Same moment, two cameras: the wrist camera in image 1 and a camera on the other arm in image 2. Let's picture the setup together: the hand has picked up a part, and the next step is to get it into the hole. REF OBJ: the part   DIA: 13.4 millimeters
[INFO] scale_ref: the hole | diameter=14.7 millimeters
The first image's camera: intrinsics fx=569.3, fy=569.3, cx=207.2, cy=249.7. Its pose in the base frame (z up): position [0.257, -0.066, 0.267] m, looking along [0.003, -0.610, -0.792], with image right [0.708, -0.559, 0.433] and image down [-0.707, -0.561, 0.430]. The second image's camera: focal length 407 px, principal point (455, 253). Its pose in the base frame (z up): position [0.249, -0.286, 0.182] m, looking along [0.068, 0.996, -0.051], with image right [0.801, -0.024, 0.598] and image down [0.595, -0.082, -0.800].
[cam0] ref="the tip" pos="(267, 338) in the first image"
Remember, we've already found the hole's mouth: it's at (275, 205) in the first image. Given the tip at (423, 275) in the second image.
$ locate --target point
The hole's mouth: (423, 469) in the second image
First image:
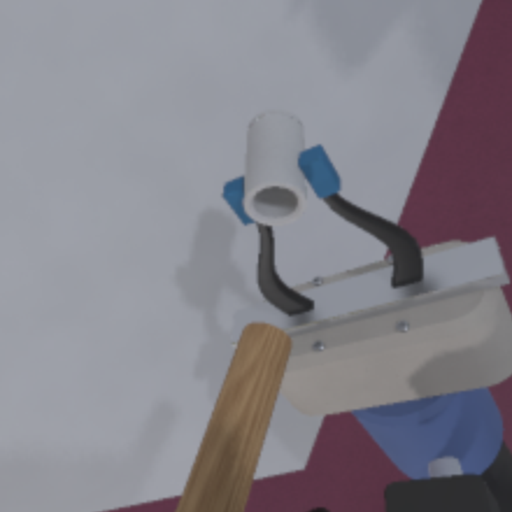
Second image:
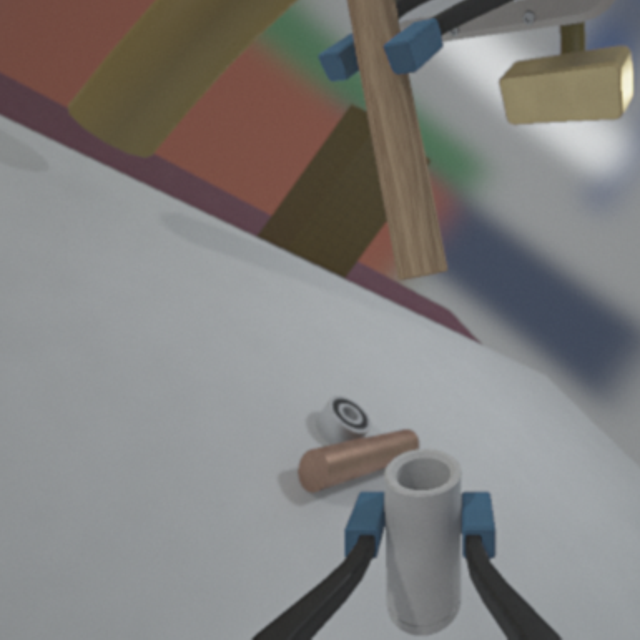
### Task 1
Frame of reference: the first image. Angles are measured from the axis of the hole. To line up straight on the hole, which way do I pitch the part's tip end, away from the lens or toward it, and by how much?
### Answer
Toward the lens, 4°
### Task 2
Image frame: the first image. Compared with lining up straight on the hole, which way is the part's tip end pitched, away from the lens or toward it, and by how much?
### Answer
Away from the lens, 4°
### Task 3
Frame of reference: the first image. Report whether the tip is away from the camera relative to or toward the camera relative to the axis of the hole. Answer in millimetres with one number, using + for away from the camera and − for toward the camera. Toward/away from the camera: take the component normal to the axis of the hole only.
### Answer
-3.7
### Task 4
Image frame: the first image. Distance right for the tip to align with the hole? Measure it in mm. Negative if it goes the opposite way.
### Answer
2.1
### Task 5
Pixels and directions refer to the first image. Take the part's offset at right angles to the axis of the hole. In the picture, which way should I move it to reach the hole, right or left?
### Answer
right
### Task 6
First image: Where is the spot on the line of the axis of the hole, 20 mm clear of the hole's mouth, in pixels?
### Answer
(275, 253)
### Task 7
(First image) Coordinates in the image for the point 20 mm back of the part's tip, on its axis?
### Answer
(245, 405)
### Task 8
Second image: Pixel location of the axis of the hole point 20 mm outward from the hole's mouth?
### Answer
(422, 397)
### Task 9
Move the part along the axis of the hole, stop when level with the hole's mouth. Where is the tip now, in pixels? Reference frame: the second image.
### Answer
(424, 460)
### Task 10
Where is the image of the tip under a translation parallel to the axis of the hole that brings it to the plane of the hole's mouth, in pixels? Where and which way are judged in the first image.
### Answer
(268, 197)
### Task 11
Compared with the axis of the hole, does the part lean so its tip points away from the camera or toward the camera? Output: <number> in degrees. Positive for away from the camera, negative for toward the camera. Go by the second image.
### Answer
-11
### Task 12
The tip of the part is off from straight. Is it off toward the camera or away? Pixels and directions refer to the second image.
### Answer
toward
